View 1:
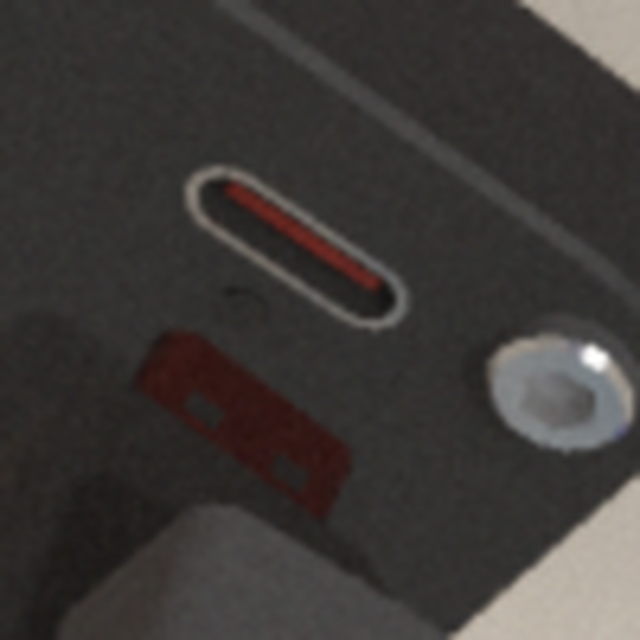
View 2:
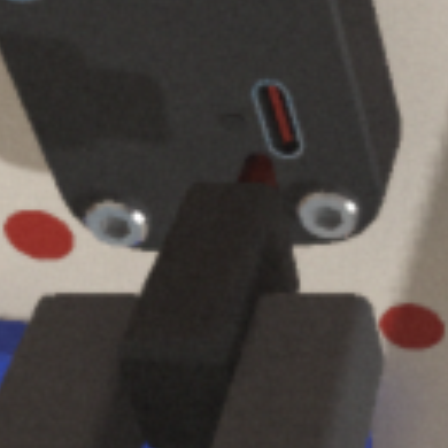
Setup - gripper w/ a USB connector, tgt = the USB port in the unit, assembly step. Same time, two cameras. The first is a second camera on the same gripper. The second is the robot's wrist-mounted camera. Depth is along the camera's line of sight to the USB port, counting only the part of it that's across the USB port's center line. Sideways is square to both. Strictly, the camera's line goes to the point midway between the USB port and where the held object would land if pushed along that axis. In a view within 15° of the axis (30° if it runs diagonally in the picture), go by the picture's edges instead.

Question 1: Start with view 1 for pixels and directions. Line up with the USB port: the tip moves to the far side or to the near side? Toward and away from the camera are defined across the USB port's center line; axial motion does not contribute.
Far side
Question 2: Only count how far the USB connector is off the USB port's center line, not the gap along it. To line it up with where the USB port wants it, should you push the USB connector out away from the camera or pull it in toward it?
Push out
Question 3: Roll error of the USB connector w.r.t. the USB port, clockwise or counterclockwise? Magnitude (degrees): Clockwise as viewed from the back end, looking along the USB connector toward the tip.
Clockwise, 3°
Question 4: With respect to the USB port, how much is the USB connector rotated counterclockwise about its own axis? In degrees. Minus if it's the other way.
-3
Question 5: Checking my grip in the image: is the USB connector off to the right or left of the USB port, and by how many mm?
Right, 0.9 mm
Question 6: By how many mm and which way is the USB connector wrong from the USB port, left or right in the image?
0.9 mm right
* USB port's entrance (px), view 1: x=298, y=249
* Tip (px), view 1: x=256, y=402
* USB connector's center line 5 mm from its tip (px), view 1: x=211, y=488
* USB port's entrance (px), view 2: x=278, y=119
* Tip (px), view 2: x=265, y=188
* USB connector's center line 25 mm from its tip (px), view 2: x=187, y=386
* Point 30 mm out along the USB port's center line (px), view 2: x=188, y=348
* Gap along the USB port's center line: 9.4 mm
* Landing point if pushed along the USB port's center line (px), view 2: x=289, y=125
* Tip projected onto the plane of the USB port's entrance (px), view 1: x=326, y=246
